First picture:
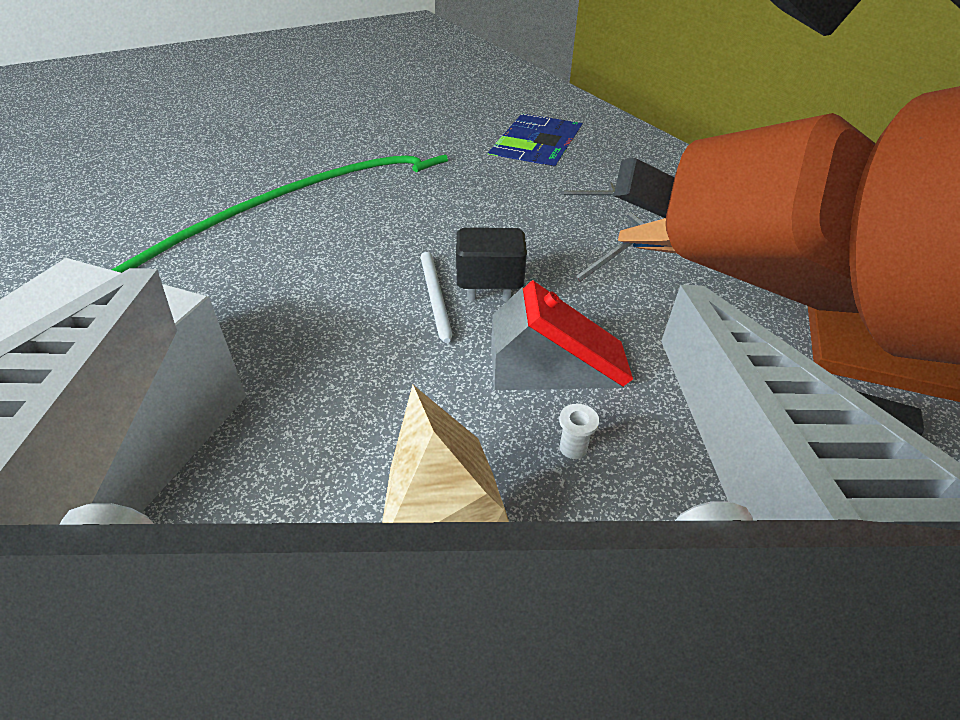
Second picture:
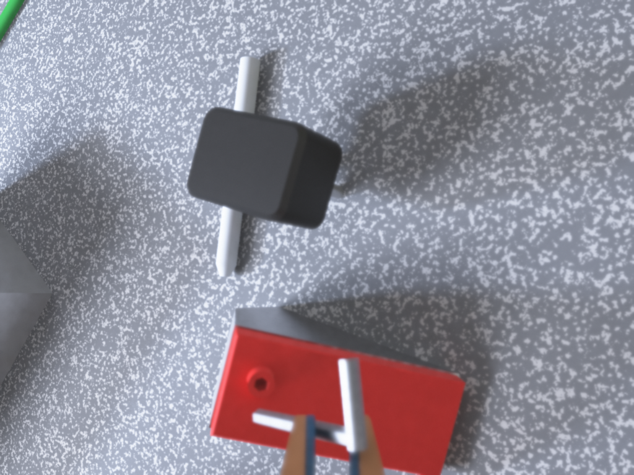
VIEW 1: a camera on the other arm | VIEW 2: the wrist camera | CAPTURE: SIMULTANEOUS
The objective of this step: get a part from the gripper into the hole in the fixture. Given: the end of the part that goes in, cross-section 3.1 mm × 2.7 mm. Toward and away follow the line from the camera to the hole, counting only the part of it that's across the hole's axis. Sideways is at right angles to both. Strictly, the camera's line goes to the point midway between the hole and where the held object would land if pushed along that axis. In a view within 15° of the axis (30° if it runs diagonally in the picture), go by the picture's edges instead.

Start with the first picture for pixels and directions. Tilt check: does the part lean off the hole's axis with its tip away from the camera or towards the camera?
towards

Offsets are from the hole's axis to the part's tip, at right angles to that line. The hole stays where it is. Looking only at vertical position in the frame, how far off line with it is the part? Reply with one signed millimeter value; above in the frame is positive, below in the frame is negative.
-0.8 mm

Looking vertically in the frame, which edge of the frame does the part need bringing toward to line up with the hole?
The top edge

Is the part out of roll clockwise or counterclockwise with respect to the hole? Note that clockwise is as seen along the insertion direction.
counterclockwise

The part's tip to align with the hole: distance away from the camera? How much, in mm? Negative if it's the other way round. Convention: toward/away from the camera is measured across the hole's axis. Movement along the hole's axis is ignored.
2.1

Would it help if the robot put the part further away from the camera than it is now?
Yes
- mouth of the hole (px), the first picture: [555, 297]
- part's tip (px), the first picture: [577, 279]
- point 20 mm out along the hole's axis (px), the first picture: [588, 267]
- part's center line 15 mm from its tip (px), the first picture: [607, 258]
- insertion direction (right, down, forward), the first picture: [-0.64, 0.57, 0.51]
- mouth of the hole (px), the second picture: [261, 384]
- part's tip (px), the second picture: [258, 416]
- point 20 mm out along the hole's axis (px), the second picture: [264, 418]
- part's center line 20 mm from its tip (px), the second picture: [307, 427]
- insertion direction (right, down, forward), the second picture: [-0.14, -0.08, 0.99]
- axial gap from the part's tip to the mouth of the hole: 13.7 mm
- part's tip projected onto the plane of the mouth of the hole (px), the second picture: [256, 393]
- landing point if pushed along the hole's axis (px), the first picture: [555, 299]
